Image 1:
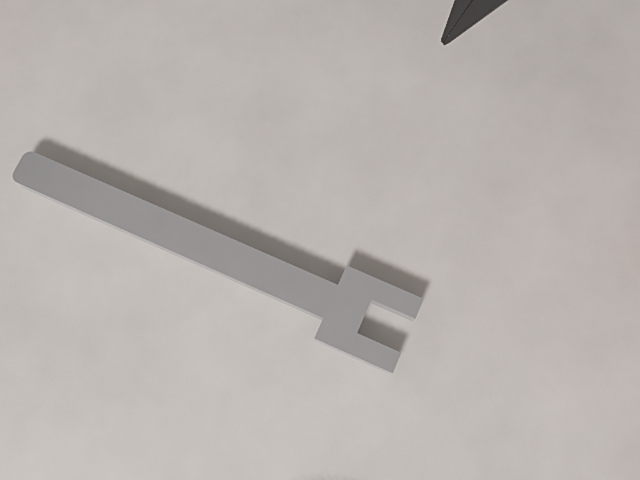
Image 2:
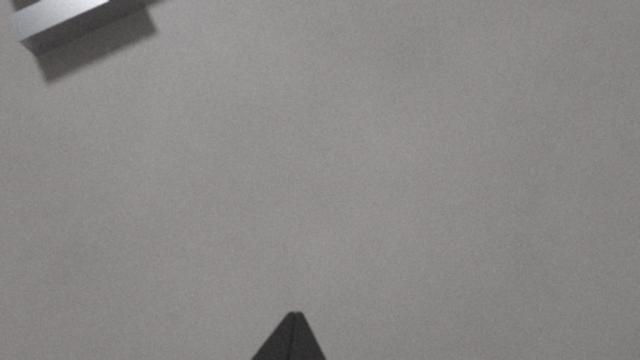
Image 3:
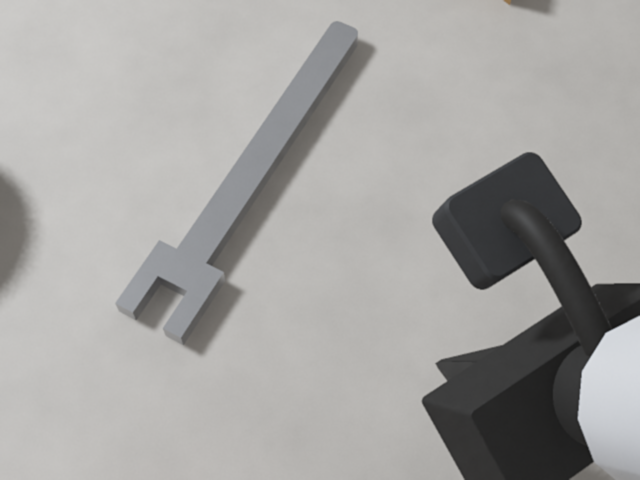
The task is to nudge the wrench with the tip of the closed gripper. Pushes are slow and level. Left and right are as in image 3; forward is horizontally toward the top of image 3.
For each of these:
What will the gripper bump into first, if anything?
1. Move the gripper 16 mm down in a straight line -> Nothing
